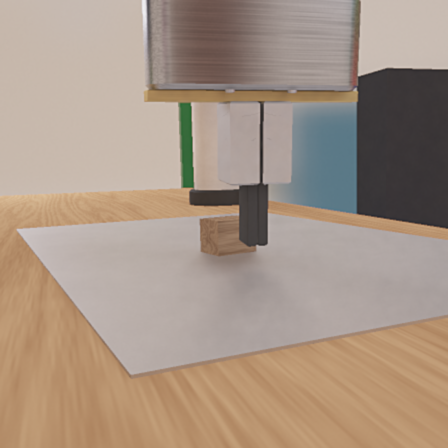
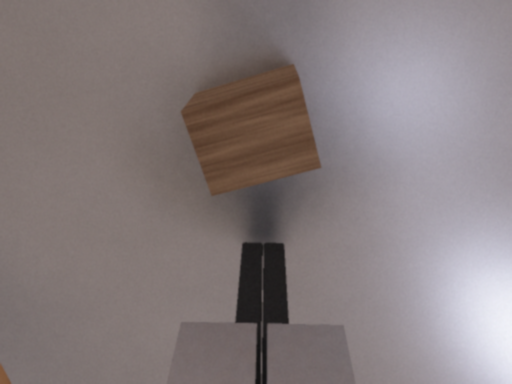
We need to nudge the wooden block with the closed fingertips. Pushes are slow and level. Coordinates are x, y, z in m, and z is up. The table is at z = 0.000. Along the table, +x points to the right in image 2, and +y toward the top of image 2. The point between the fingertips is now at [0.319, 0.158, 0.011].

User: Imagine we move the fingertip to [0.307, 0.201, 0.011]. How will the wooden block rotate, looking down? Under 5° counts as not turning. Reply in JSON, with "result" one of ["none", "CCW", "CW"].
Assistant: {"result": "CW"}

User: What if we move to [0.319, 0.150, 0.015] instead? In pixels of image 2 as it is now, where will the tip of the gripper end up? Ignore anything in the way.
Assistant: [262, 293]

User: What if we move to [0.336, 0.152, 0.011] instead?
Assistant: [319, 281]
